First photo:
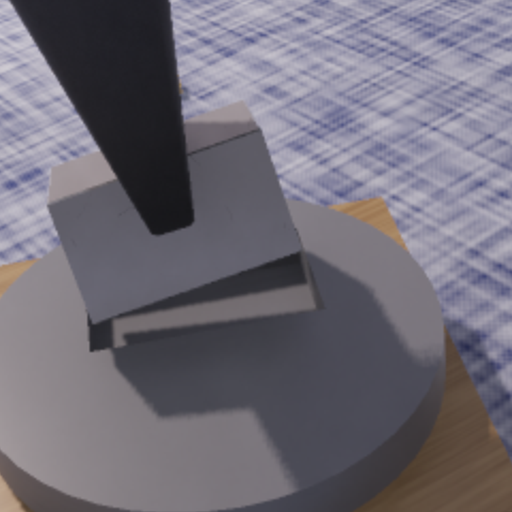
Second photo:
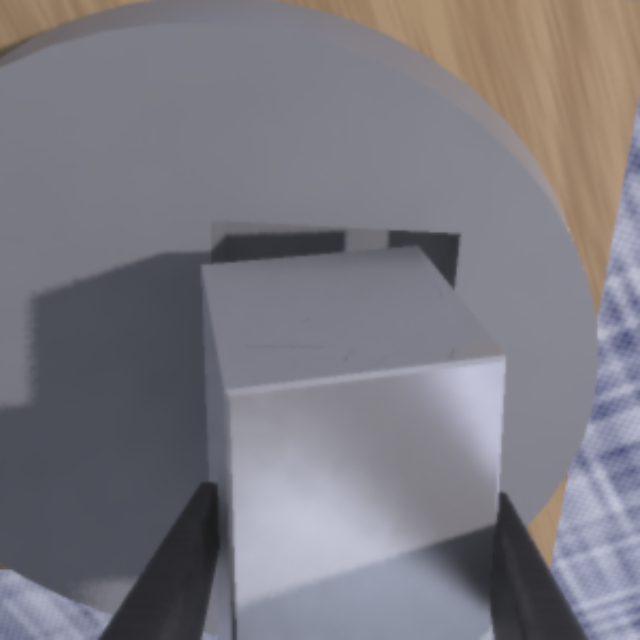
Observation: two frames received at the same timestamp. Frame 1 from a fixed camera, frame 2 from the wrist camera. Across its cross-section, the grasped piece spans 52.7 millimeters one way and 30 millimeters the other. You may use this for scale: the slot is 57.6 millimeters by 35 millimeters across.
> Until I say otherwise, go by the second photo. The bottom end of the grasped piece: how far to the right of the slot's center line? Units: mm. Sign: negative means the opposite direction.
-1.8
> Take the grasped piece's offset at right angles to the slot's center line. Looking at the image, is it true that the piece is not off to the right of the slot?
Yes
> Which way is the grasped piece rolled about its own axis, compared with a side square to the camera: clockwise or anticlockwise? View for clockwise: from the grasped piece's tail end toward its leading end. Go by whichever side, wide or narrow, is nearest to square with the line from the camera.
Clockwise
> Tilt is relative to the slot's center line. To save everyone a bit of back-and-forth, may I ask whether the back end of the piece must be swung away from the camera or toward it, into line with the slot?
Away
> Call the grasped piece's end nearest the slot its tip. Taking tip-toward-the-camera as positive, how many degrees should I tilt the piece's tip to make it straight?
11 degrees
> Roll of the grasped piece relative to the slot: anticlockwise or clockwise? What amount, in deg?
Anticlockwise, 1°
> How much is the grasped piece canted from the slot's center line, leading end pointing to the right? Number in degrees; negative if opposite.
-14
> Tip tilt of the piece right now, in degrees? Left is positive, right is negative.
+14°
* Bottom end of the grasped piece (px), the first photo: (192, 265)
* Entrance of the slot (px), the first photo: (198, 286)
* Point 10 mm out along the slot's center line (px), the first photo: (193, 254)
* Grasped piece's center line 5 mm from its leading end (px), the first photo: (186, 247)
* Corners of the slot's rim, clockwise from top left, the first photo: (83, 266), (296, 227), (325, 309), (89, 352)
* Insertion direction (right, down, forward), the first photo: [0.14, 0.87, 0.47]
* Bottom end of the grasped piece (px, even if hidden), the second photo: (313, 424)
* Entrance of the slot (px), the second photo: (328, 390)
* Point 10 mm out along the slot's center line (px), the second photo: (324, 438)
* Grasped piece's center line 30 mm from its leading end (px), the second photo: (364, 575)
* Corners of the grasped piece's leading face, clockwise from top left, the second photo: (204, 266), (413, 247), (405, 559), (216, 593)
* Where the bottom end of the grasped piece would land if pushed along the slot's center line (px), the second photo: (316, 386)
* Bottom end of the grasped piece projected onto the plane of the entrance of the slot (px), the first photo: (196, 291)
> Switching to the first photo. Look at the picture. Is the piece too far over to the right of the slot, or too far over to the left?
left
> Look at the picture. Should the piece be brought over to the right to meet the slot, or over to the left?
right
